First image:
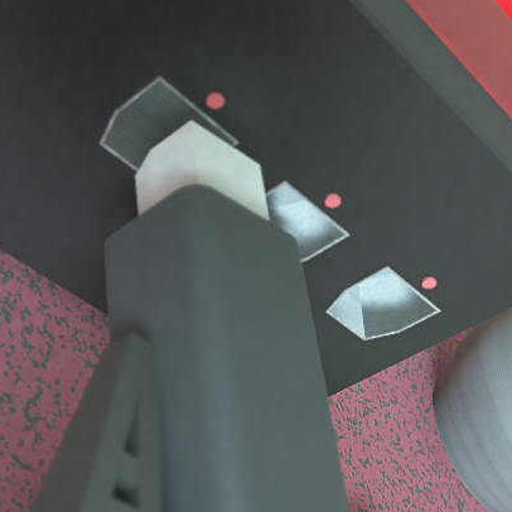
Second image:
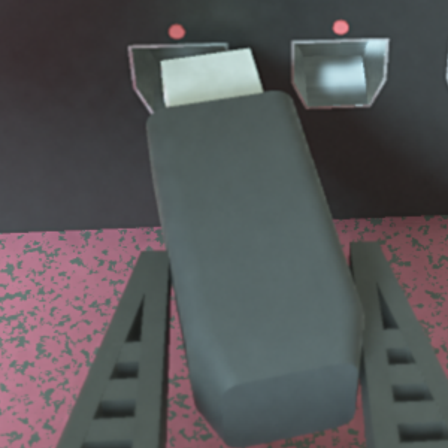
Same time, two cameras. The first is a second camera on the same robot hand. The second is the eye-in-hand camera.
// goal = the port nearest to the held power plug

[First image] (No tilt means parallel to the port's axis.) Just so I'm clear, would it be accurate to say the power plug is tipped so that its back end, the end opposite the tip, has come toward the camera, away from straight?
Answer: No
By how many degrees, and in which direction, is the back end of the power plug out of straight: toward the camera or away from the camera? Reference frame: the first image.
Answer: 7°, away from the camera
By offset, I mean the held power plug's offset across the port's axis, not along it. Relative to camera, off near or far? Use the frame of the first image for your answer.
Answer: Far
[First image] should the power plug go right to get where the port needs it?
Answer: no
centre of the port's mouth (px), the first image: (163, 138)
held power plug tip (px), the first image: (192, 165)
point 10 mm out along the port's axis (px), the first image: (159, 194)
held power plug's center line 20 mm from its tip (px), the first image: (210, 303)
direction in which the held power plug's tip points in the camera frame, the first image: [-0.13, -0.81, 0.57]
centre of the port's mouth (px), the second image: (181, 79)
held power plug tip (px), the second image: (207, 85)
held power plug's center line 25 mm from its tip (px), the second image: (240, 214)
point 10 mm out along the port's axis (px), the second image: (179, 127)
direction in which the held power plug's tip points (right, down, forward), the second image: [-0.26, -0.65, 0.71]
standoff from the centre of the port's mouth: 3.1 mm
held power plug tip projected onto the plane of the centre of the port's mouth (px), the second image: (207, 70)
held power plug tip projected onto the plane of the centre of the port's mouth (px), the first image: (193, 149)
